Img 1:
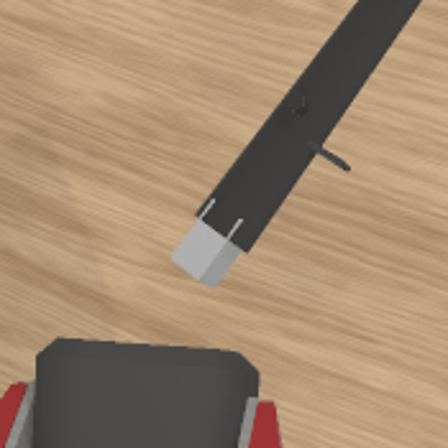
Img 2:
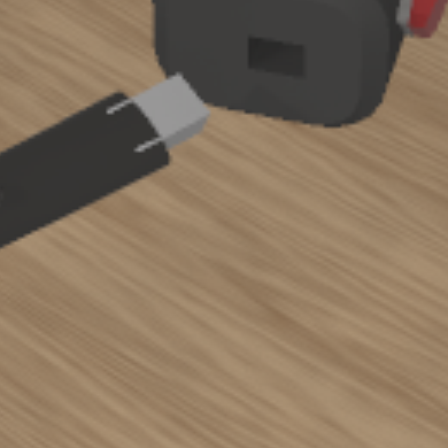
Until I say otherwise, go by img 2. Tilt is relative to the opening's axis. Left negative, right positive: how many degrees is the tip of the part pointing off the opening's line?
32°

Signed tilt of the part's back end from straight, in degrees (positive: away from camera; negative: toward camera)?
+12°

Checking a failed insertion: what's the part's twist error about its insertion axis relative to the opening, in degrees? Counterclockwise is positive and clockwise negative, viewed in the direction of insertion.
-22°

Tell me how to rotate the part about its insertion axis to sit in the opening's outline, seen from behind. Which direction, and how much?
Counterclockwise, 22 degrees

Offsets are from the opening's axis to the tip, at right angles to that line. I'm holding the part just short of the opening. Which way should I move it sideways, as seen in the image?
Right.

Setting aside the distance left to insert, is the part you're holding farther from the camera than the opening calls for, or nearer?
Farther

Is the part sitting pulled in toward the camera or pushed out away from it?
Pushed out away from the camera, 1.9 mm.
